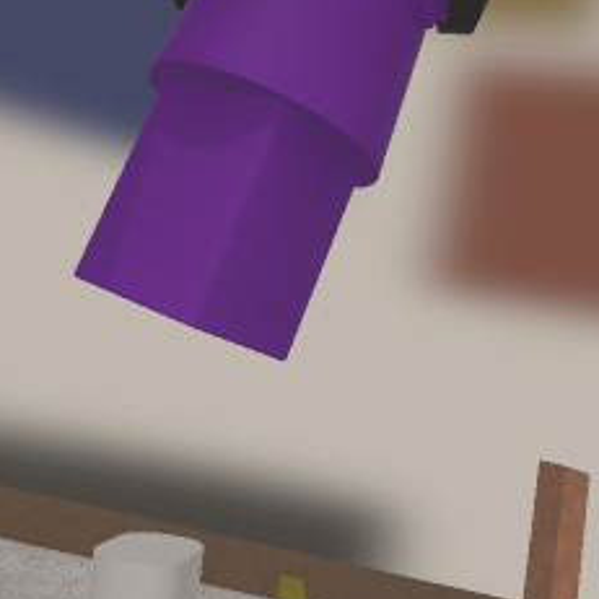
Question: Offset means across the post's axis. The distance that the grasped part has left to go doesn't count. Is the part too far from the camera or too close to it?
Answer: Too far from the camera, by 3 mm.

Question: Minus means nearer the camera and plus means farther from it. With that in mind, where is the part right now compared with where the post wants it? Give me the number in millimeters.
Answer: +3 mm

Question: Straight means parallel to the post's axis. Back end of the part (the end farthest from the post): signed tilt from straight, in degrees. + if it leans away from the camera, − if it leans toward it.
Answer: -5°

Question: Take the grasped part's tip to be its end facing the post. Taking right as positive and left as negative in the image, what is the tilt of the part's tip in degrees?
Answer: -15°

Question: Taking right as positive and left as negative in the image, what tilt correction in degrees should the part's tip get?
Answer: 15°

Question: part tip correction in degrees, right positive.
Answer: 15
